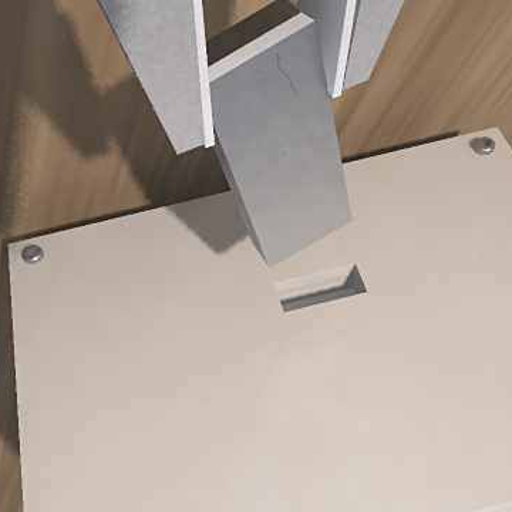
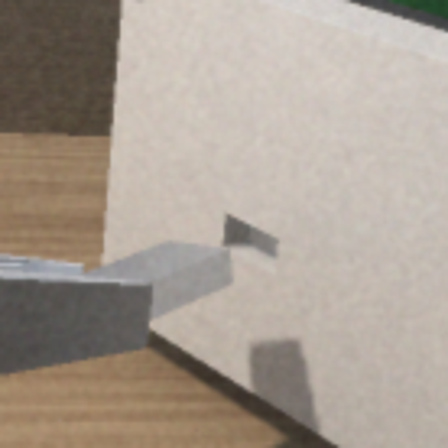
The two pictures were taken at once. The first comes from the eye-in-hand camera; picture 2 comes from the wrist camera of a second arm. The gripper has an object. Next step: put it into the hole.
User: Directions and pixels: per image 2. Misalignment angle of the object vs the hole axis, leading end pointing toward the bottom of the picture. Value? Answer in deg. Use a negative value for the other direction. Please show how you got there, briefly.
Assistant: Leading end at (203, 260)
10 mm back along its center line: (171, 273)
If it were straight, that would be at (165, 269)
The difference has a component of 5.8 px toward the bottom of the picture
At about 5.1 px/mm, that's 5.8 / 5.1 = 1.1 mm
Its tail end leans asin(1.1 / 10) = 6° that way, so its leading end points toward the top of the picture
Final answer: -6

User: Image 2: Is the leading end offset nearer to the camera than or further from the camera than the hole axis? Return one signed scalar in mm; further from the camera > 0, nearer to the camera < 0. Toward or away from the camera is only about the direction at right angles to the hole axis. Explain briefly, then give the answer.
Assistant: Image 2: leading end at (203, 260), hole at (249, 243)
Image 1: leading end at (302, 236), hole at (320, 287)
Let g be the gap along the axis, d the offset away from image 2's camera, and s the offset downward in image 2
s ≈ 1.3 mm
In image 2 it looks 9.9 mm out along the axis: 0.77 g + 0.64 d = 9.9
In image 1 it looks -3.1 mm across the axis (right is positive): 0.71 d - 0.7 s = -3.1
Solving: g = 15.4 mm, d = -3.1 mm
Final answer: -3.1

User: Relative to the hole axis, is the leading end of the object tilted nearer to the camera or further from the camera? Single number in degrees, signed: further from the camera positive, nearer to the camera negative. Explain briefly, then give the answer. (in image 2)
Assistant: If it were straight, the object would be seen about 52° from end-on
It's seen about 44° from end-on
Its tail end leans 52 - 44 = 8° nearer to the camera, so its leading end points further from the camera
Final answer: 8

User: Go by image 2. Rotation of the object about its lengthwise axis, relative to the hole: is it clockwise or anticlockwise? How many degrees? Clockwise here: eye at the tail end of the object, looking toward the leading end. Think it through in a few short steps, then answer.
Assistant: Across its leading end, its midline runs from (202, 248) to (205, 272)
Matched to the hole, that would run from (204, 248) to (203, 271)
So it's rolled about 12° anticlockwise
Final answer: 12° anticlockwise
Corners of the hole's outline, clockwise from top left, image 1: (274, 282), (355, 263), (367, 292), (283, 312)
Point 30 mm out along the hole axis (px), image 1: (321, 161)
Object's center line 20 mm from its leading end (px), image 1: (275, 143)
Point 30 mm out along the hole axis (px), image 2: (136, 269)
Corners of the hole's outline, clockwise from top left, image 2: (225, 212), (278, 239), (274, 274), (222, 246)
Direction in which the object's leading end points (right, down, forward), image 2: [0.63, -0.17, 0.76]
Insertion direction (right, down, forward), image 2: [0.76, -0.10, 0.65]
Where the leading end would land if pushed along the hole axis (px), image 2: (260, 246)
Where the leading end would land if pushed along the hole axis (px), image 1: (304, 292)
